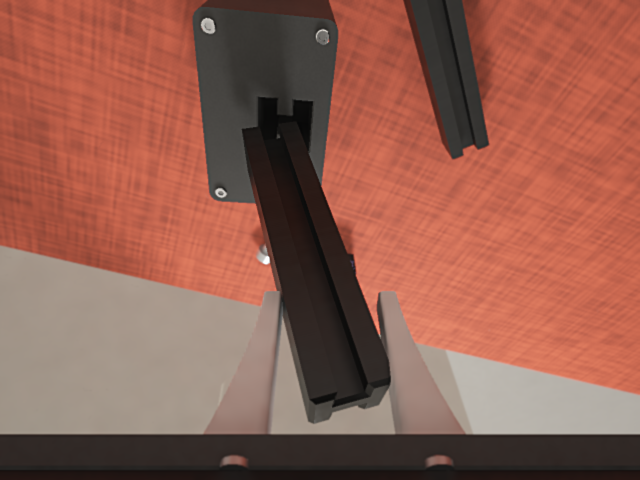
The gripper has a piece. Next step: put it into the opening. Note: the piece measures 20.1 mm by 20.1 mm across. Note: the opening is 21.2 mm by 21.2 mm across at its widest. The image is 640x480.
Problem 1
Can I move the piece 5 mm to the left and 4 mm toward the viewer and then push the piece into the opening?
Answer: No. That move goes the wrong way. Tilt the piece's back end 15.8 degrees to the left and 11.2 degrees toward the viewer, pivoting on its leading end. Roll it 5.4 degrees clockwise, as seen from its back end. Shift the piece 5 mm to the right and 4 mm toward the viewer. Then slide it straight in.
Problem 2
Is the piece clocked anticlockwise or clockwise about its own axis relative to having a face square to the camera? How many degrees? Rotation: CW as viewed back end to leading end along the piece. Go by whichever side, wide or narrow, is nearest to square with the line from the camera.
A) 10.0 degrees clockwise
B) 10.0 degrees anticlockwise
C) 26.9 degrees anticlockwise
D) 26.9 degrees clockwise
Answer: A
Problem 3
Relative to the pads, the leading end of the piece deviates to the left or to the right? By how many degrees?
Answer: 15.5 degrees left
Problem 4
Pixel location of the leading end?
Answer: (270, 145)
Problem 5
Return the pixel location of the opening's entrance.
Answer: (284, 125)
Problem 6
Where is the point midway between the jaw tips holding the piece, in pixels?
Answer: (330, 300)
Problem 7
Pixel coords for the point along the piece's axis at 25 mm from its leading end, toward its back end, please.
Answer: (284, 190)
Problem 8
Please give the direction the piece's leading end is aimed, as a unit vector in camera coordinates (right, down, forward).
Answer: [-0.27, -0.77, 0.58]
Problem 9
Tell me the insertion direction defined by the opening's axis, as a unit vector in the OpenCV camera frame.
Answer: [-0.03, -0.63, 0.77]
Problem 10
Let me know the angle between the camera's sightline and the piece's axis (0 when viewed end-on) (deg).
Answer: 39.8
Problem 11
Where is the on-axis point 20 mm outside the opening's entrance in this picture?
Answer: (282, 148)
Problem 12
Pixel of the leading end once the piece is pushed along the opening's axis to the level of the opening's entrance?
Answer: (272, 133)
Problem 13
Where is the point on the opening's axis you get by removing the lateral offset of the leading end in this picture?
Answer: (283, 137)
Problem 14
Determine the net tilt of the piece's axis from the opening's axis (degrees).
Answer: 19.3
